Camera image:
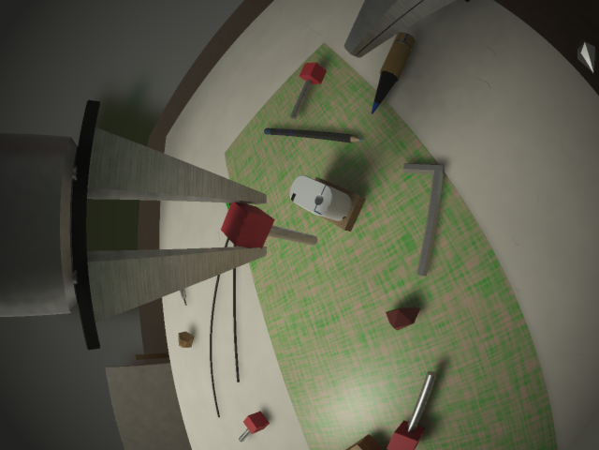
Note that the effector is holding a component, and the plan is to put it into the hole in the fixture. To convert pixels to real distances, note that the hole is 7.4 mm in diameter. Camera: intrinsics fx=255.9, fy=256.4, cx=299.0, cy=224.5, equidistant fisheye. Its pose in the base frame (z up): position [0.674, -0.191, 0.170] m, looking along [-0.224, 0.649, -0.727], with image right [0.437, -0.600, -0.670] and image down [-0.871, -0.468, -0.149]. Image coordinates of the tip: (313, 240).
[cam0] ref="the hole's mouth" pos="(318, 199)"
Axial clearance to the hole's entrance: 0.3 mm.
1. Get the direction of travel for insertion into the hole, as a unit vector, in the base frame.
[0.00, 0.00, -1.00]

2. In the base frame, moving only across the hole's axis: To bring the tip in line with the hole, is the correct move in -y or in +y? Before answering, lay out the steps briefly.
Move down in the image ≈ -27.9 mm, along [-0.96, -0.28, 0.00]
Move away from the camera ≈ 5.0 mm, along [-0.28, 0.96, 0.00]
y: -27.9 × -0.28 + 5.0 × 0.96 = 12.6 mm
So: +y

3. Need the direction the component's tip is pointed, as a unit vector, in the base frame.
[-0.03, -0.02, -1.00]

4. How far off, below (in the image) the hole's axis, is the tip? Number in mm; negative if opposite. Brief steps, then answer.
Tip at (313, 240), hole at (318, 199)
Gap along the axis ≈ 0.3 mm
Pushed straight in, it lands at (313, 240)
Its miss has a component of 40.7 px down in the image
Scale that way ≈ 1.46 px/mm
Offset = 40.7 / 1.46 = 27.9 mm
So: 27.9

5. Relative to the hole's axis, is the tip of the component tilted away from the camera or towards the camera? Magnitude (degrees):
1° towards

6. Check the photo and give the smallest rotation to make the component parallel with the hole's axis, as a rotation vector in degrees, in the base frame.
[1, -2, 0]

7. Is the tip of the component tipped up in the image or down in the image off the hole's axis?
Down

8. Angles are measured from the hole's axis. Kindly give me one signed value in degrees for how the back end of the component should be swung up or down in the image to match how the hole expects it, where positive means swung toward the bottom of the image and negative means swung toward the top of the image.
+2°

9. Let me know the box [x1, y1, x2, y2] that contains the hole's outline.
[314, 194, 323, 205]

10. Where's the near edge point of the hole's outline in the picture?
(322, 200)

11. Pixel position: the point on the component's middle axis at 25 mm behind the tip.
(288, 234)

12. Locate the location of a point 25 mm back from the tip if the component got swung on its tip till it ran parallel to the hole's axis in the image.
(287, 236)

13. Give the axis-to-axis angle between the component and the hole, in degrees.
2
